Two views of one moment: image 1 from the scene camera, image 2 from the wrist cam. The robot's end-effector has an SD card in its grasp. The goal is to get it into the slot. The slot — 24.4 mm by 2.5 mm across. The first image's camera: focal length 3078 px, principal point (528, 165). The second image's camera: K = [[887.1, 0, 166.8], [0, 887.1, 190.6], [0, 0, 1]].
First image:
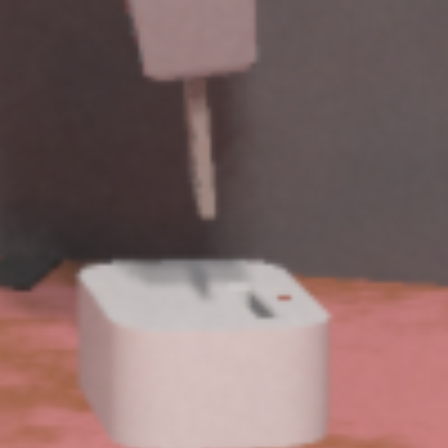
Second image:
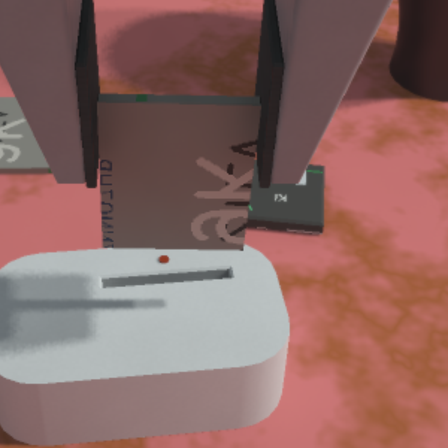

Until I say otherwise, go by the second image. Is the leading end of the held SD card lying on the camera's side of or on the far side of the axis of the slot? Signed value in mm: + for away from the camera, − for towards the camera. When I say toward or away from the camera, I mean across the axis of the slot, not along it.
-8
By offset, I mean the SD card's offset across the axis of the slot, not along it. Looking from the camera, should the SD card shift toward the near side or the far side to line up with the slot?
Far side
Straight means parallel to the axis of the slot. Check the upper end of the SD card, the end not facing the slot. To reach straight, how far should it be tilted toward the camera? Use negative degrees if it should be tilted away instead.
-5°
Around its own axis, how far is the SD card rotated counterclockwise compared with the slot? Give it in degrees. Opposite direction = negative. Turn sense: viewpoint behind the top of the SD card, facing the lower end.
-6
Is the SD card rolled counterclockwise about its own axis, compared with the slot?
No
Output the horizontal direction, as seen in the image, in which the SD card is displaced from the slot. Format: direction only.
right
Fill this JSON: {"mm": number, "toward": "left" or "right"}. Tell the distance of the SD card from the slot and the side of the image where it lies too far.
{"mm": 1, "toward": "right"}
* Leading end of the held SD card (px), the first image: (203, 202)
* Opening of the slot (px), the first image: (254, 300)
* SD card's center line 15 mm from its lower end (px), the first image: (195, 101)
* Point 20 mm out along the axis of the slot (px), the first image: (255, 167)
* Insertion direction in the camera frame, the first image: [-0.02, 0.99, 0.15]
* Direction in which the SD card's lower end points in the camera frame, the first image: [0.06, 0.98, 0.19]
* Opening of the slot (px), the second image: (166, 276)
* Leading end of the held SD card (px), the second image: (172, 245)
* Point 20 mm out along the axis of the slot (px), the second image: (166, 194)
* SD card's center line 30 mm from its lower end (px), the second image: (178, 109)
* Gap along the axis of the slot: 15 mm
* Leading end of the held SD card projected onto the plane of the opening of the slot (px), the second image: (172, 306)
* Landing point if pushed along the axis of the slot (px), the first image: (202, 302)
